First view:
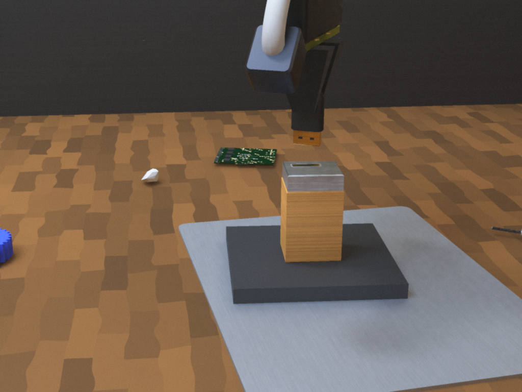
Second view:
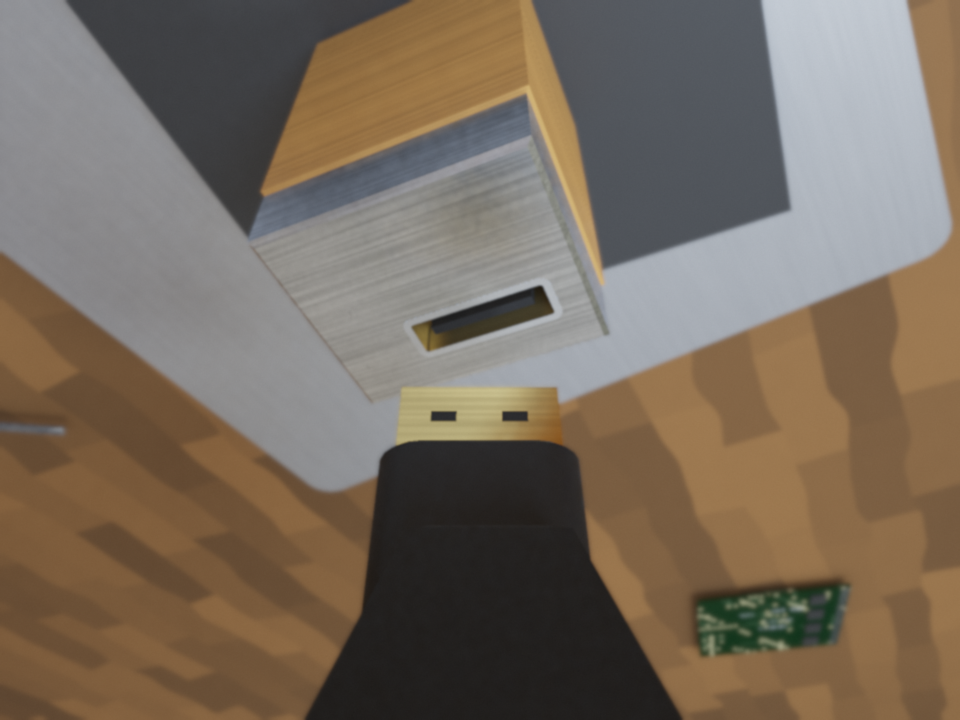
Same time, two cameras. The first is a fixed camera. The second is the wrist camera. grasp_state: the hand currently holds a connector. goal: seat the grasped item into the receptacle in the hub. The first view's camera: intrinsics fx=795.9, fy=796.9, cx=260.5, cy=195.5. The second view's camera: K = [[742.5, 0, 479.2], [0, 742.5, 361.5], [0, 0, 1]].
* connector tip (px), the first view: (306, 144)
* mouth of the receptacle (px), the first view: (306, 165)
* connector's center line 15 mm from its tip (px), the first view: (307, 124)
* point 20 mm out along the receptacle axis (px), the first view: (306, 139)
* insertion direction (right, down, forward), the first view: [-0.01, 0.94, 0.33]
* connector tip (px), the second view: (479, 398)
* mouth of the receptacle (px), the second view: (482, 319)
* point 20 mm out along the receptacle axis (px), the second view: (482, 423)
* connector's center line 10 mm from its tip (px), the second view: (479, 460)
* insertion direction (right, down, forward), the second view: [0.00, -0.70, 0.71]
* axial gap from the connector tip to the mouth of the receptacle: 16 mm
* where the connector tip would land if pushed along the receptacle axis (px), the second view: (479, 315)
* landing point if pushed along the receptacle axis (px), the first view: (306, 165)
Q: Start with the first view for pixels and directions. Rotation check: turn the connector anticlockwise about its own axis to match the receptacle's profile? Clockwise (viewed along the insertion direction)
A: yes
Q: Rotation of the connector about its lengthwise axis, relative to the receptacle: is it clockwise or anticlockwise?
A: clockwise
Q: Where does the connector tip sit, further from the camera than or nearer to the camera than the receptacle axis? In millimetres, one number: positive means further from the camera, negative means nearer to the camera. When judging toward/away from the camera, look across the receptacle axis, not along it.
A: -1
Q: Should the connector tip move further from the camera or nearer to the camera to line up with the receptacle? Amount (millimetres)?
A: further, 1 mm
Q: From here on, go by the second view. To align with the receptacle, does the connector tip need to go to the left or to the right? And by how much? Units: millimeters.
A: 0 mm
